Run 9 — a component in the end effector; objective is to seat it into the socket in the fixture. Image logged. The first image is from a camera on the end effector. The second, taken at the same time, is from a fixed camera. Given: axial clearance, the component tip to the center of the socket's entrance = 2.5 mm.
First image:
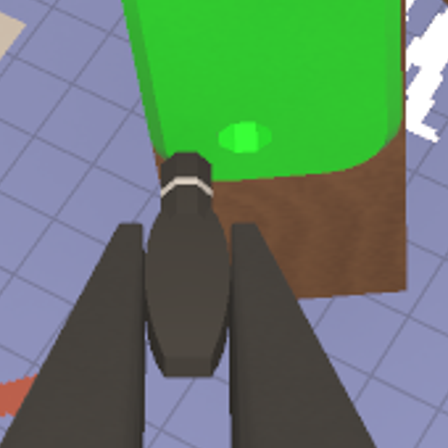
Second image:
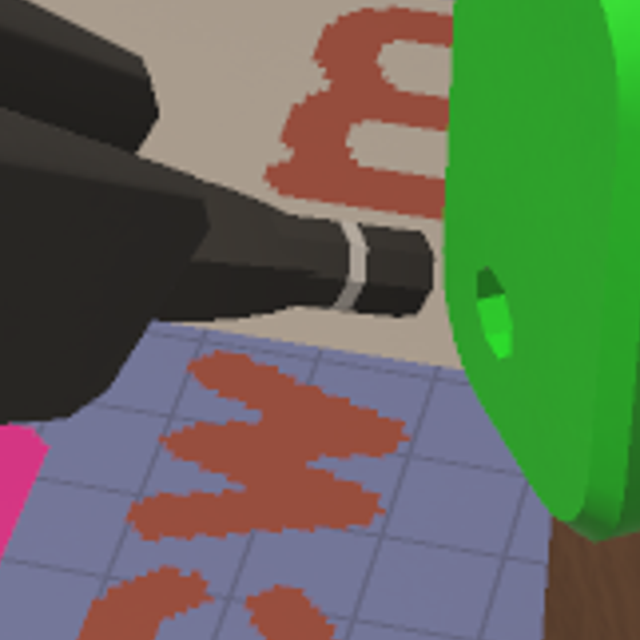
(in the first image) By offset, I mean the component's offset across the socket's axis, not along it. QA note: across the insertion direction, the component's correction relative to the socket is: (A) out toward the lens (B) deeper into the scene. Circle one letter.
A

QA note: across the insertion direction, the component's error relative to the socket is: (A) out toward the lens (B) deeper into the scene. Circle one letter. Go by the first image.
B

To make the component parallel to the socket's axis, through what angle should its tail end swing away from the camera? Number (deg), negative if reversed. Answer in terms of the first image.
22.5

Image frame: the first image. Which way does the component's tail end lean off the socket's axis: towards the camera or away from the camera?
Towards

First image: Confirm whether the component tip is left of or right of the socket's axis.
Left

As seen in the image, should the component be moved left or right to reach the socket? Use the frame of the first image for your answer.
Right

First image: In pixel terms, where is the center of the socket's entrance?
(244, 137)

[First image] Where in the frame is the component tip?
(186, 171)

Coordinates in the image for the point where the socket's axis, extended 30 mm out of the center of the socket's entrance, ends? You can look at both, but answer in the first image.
(262, 436)

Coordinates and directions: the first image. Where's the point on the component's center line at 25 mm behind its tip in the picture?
(187, 347)

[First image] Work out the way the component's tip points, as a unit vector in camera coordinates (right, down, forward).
[0.00, -0.64, 0.76]

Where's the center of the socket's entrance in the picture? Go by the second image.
(494, 313)

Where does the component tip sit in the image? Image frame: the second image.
(411, 274)

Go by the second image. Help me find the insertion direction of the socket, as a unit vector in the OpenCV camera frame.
[0.94, -0.24, 0.22]

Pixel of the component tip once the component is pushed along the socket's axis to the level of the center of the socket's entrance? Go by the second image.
(454, 265)

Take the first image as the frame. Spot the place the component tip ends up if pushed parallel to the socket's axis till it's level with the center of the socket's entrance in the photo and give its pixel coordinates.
(185, 148)

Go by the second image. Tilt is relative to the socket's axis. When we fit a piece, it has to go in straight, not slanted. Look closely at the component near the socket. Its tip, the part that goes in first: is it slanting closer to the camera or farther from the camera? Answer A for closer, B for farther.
B

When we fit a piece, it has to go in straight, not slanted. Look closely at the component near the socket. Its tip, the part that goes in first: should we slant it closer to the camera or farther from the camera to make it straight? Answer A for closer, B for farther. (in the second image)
A

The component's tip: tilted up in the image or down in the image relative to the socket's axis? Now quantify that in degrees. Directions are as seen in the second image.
Down, 16.4 deg
